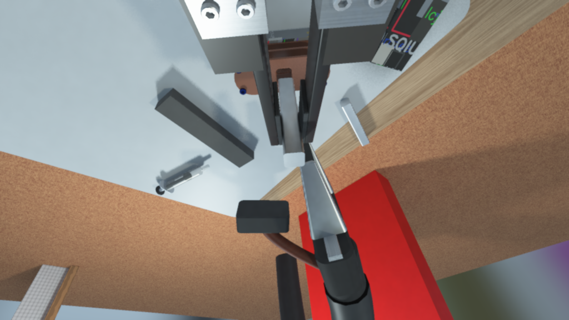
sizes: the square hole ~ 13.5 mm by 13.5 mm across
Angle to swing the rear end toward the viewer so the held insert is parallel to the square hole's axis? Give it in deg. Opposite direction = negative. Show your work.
Leading end at (285, 85)
50 mm back along its center line: (290, 126)
If it were straight, that would be at (292, 125)
The difference has a component of 0.3 px away from the viewer
At about 1.2 px/mm, that's 0.3 / 1.2 = 0.2 mm
Its rear end leans asin(0.2 / 50) = 0° that way
=> 0
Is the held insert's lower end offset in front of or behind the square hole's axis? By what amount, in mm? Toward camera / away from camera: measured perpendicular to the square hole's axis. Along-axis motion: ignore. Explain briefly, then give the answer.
Leading end at (285, 85), square hole at (284, 76)
Gap along the axis ≈ 25.9 mm
Pushed straight in, it lands at (283, 69)
Its miss has a component of 7.0 px toward the viewer
Scale that way ≈ 1.08 px/mm
Offset = 7.0 / 1.08 = 6.5 mm
=> In front, 6.5 mm
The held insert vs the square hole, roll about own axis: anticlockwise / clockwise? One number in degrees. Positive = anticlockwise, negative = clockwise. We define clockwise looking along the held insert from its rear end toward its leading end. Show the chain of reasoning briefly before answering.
Across its leading end, its midline runs from (278, 85) to (293, 84)
Matched to the square hole, that would run from (278, 85) to (293, 84)
So it's rolled about 0°
=> 0
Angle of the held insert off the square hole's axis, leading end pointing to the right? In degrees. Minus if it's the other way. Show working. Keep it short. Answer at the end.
Leading end at (285, 85)
50 mm back along its center line: (290, 126)
If it were straight, that would be at (292, 125)
The difference has a component of 2.3 px to the left
At about 1.55 px/mm, that's 2.3 / 1.55 = 1.5 mm
Its rear end leans asin(1.5 / 50) = 2° that way, so its leading end points to the right
=> 2
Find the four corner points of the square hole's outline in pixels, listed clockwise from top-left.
(275, 69), (291, 67), (292, 82), (277, 83)
